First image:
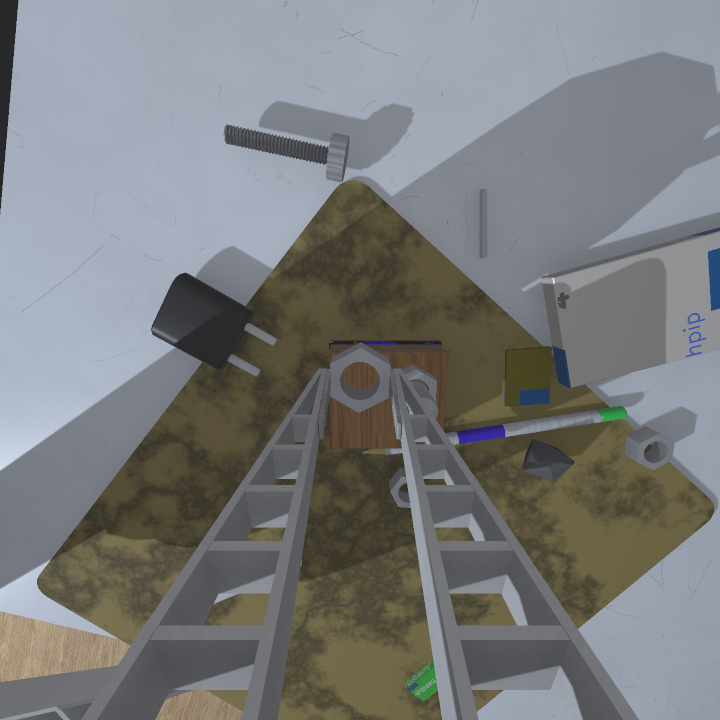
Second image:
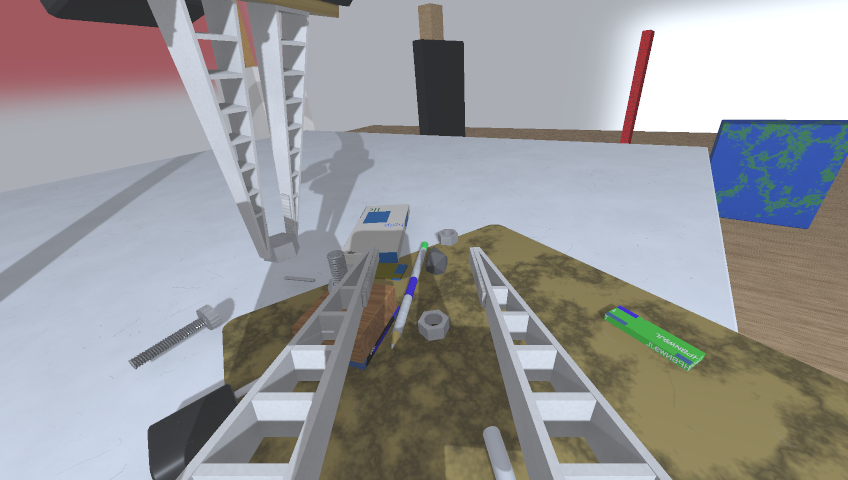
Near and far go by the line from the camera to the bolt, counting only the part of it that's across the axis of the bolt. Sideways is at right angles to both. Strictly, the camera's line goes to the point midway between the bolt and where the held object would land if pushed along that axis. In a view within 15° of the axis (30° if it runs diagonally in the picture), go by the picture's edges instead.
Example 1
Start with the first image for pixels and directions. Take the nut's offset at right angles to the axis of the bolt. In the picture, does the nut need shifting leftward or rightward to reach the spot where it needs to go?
It needs shifting rightward.

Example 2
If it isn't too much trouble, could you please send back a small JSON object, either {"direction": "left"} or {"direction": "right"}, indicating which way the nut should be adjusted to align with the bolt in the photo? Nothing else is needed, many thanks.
{"direction": "right"}

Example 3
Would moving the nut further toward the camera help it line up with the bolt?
No

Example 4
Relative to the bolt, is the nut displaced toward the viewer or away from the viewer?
Toward the viewer

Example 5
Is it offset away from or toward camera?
Toward
